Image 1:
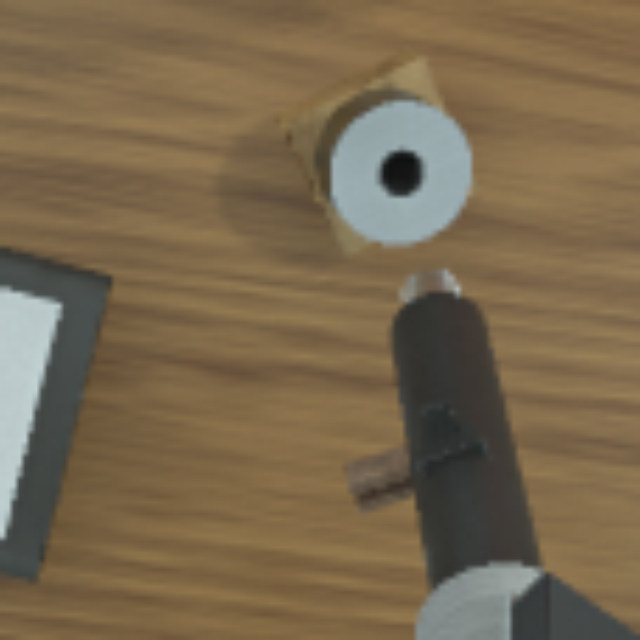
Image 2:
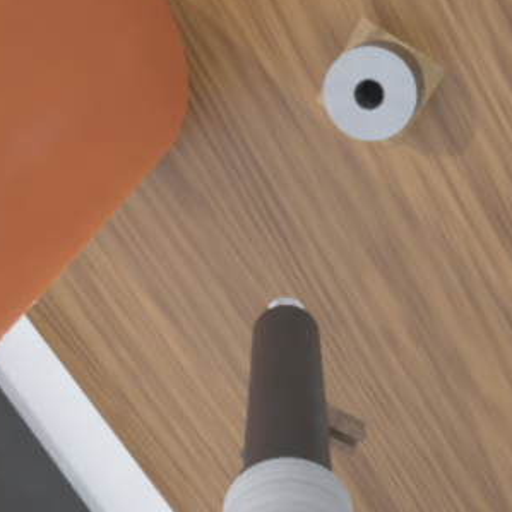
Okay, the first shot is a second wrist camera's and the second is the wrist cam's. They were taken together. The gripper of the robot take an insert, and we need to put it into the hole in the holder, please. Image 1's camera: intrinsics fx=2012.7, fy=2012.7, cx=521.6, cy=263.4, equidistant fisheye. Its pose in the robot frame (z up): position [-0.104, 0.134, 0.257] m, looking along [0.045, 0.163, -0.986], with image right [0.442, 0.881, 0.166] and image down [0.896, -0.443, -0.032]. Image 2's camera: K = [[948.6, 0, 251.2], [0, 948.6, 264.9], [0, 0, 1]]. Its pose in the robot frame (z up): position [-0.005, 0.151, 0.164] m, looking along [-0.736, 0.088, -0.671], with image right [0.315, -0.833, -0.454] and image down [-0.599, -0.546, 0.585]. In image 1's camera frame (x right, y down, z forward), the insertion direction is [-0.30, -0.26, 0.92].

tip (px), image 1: (430, 291)
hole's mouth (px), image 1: (401, 173)
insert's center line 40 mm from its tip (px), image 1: (488, 586)
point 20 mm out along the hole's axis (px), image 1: (445, 213)
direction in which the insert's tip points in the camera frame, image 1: [-0.14, -0.51, 0.85]
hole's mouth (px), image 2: (369, 94)
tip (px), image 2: (285, 314)
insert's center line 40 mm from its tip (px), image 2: (287, 486)
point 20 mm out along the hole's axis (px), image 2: (343, 117)
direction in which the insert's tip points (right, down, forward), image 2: [0.03, -0.34, 0.94]
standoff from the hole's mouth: 67.5 mm
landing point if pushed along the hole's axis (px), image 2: (388, 173)
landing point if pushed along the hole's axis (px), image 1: (282, 133)

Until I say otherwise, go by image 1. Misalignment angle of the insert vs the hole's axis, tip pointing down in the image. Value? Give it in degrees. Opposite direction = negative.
-15

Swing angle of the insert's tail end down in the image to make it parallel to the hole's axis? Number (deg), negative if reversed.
-15

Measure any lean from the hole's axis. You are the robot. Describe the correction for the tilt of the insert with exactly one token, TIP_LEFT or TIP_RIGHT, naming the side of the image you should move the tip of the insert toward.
TIP_LEFT

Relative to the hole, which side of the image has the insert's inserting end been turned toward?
Right

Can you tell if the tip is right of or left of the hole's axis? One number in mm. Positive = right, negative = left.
-14.5

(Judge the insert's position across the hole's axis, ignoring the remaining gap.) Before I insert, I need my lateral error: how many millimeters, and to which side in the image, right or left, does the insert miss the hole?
14.5 mm, left

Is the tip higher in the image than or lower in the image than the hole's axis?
higher

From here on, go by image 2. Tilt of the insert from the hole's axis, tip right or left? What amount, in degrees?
left, 17°

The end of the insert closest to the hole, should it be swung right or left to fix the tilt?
It should be swung right.
